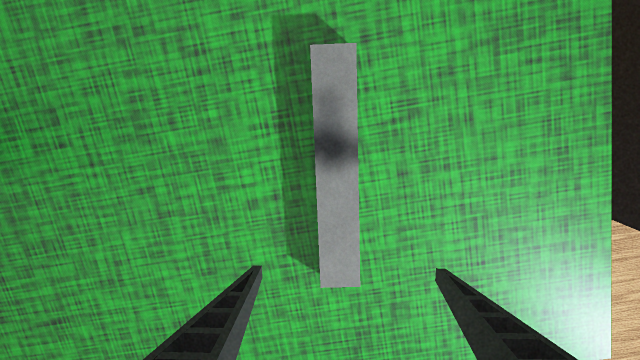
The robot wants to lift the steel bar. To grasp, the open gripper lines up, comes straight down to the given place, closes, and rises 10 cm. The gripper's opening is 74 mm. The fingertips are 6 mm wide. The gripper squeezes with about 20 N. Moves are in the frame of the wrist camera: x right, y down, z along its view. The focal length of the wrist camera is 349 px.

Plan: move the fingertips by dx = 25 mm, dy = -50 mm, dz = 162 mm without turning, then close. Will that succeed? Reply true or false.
false

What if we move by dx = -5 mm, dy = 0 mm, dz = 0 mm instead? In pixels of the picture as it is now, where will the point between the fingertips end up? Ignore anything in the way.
(336, 273)

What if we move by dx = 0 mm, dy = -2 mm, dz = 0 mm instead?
(348, 267)

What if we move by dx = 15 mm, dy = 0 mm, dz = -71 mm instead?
(440, 357)
